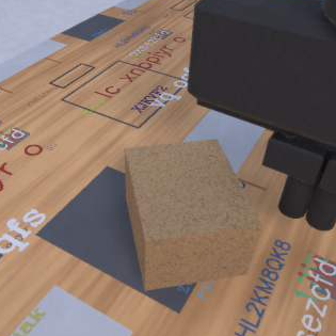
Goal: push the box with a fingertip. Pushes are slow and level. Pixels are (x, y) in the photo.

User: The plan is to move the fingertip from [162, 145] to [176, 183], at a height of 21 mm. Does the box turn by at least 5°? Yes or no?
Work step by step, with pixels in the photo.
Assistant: In the photo, it goes mostly down.
The center of mass is at [183, 209].
The push's line passes through the center of mass.
Pushing down, through the center of mass, slides it with almost no turn.
Answer: No
